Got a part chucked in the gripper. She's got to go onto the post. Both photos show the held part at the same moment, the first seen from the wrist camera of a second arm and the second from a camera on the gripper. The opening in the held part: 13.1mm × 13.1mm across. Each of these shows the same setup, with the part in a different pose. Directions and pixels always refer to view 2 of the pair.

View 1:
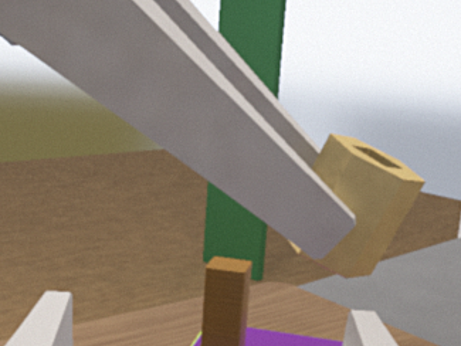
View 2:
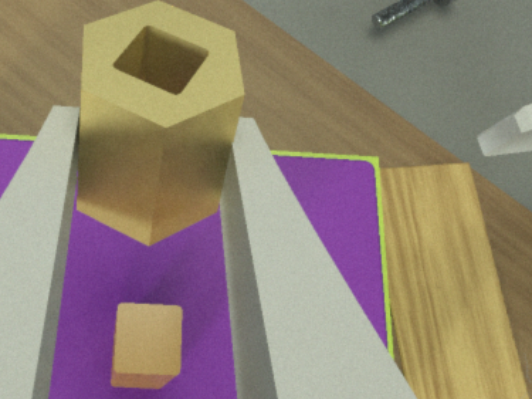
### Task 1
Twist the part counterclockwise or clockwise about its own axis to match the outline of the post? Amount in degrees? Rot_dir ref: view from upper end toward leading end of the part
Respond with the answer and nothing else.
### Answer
27° counterclockwise
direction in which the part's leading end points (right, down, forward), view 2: [-0.10, 0.74, 0.67]
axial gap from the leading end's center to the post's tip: 7 mm

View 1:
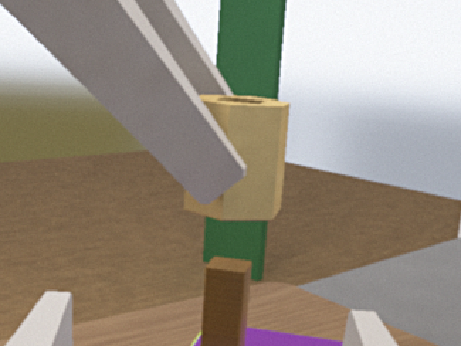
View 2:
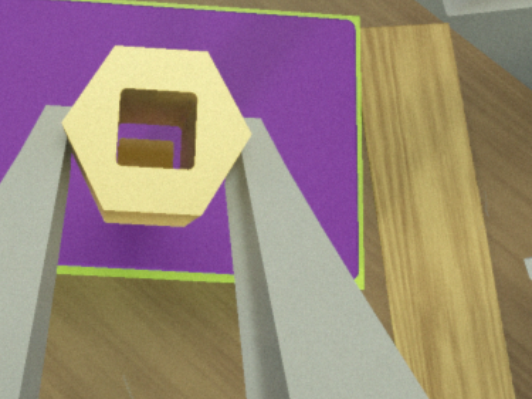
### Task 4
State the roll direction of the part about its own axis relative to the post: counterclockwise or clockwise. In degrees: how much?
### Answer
0°
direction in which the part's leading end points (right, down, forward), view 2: [-0.07, 0.28, 0.96]
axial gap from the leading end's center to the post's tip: 18 mm

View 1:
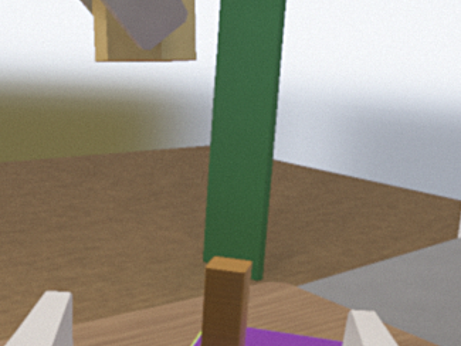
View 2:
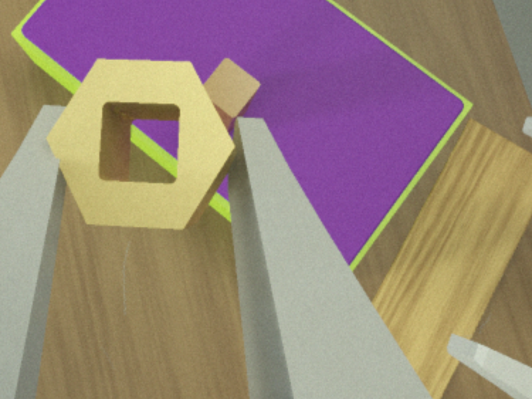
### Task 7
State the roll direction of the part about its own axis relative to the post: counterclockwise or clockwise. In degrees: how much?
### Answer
36° counterclockwise
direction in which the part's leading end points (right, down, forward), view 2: [0.10, 0.19, 0.98]
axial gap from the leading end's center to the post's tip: 61 mm
